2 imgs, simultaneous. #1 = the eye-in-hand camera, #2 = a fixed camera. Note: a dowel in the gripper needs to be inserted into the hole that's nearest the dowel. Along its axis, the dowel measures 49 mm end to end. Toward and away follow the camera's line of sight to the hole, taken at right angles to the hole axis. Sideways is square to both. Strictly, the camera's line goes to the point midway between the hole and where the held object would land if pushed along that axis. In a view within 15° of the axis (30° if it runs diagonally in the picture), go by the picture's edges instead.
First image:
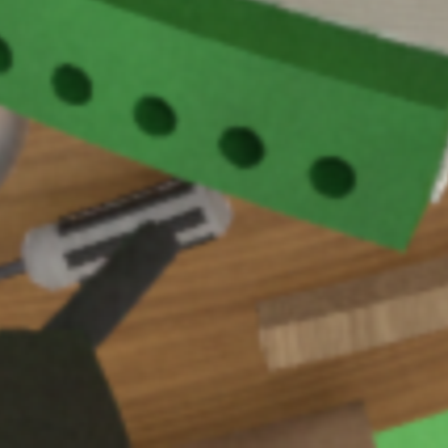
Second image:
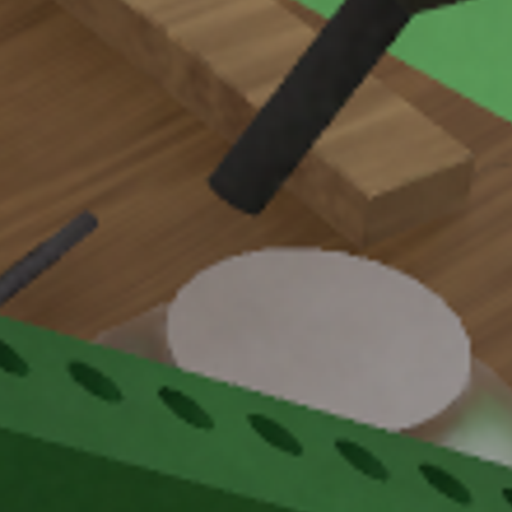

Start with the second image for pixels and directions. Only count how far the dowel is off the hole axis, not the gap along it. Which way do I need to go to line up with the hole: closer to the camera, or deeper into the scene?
Closer to the camera.
